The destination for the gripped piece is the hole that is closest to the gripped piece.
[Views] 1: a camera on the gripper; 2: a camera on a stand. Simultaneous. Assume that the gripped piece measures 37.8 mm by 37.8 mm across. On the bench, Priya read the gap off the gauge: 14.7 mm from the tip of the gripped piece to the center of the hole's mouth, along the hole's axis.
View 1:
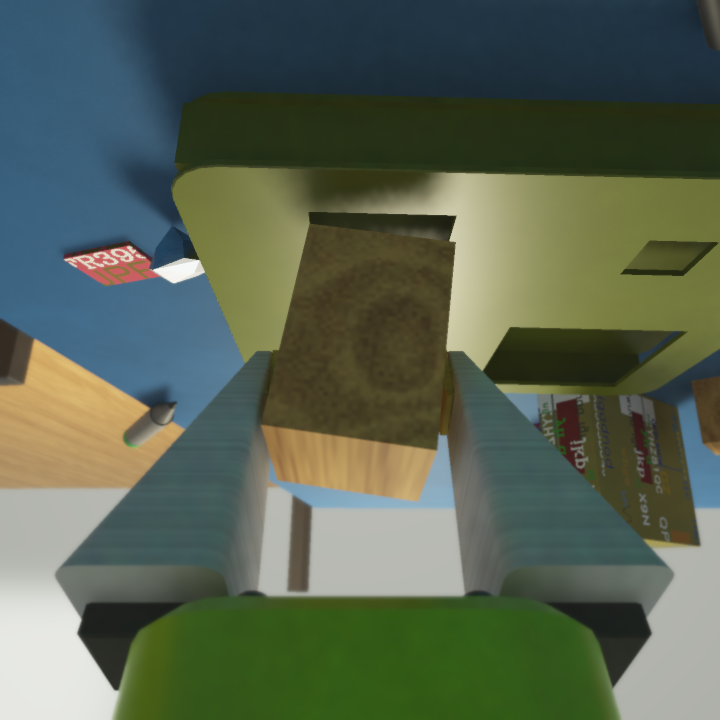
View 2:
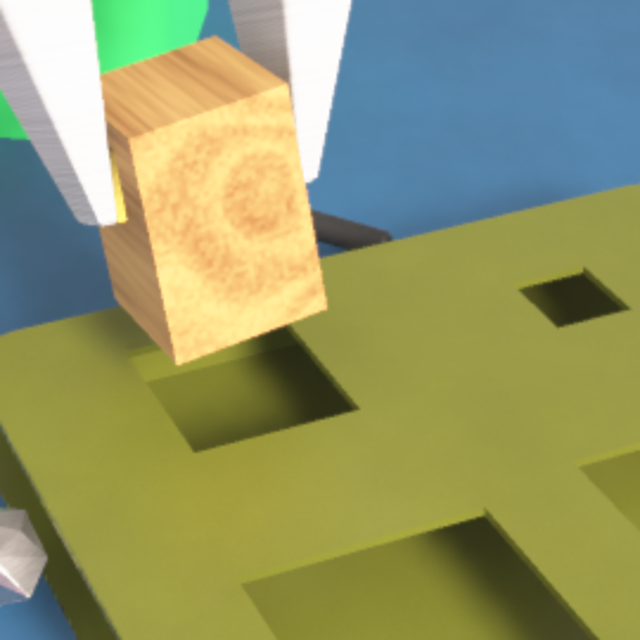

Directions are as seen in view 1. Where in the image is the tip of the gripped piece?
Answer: (378, 277)
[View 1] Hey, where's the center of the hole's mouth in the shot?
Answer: (378, 252)
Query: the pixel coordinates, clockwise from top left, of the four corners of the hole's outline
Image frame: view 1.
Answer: (308, 211), (456, 215), (436, 284), (314, 281)
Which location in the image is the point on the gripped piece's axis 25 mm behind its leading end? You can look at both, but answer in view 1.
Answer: (366, 353)
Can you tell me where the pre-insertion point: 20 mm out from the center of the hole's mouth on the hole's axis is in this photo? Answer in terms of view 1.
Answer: (378, 310)
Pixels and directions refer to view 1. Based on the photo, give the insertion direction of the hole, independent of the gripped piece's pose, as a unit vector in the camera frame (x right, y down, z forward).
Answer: [0.02, -0.94, 0.35]
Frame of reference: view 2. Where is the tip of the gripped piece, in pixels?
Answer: (218, 303)
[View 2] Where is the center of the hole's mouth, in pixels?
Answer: (239, 379)
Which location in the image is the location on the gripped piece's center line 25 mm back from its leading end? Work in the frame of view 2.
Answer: (199, 209)
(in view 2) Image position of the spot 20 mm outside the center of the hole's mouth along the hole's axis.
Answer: (240, 309)
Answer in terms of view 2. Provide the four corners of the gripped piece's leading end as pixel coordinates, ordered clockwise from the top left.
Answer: (115, 298), (255, 246), (327, 308), (177, 365)
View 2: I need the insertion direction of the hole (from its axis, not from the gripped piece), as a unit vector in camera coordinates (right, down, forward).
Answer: [0.04, 0.88, 0.48]
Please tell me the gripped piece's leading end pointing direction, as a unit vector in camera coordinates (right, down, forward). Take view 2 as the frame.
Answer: [0.21, 0.90, 0.38]
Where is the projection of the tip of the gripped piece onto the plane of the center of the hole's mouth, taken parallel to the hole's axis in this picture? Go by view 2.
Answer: (217, 354)
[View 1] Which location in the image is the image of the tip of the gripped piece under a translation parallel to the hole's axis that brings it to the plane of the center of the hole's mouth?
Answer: (378, 232)
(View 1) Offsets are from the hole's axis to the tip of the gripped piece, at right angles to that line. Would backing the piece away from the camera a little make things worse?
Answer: No
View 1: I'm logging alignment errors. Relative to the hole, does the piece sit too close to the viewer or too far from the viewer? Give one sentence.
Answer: It sits too close to the viewer.
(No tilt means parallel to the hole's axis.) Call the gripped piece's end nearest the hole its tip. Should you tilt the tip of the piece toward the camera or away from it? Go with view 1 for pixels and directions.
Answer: toward
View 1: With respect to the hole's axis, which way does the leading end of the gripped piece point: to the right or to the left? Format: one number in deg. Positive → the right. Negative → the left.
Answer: 7.1
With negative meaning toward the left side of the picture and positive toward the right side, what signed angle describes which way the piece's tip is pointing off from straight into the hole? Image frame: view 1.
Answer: +7.1°
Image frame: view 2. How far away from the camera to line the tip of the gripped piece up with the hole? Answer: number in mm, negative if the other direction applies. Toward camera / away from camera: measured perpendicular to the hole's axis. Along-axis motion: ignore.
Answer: -10
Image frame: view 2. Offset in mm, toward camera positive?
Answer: -10 mm
